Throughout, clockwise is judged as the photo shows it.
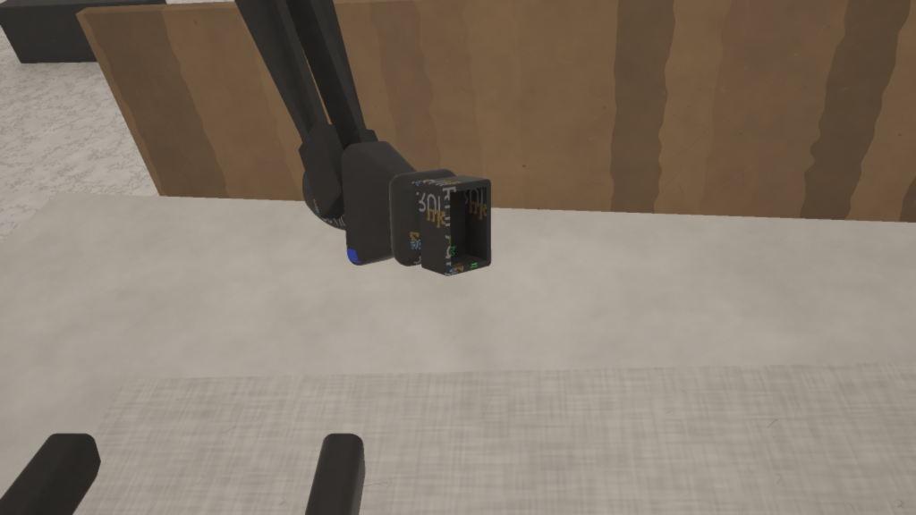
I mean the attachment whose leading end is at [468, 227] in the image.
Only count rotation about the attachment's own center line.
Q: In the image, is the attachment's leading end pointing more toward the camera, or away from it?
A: Toward

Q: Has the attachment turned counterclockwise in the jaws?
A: Yes
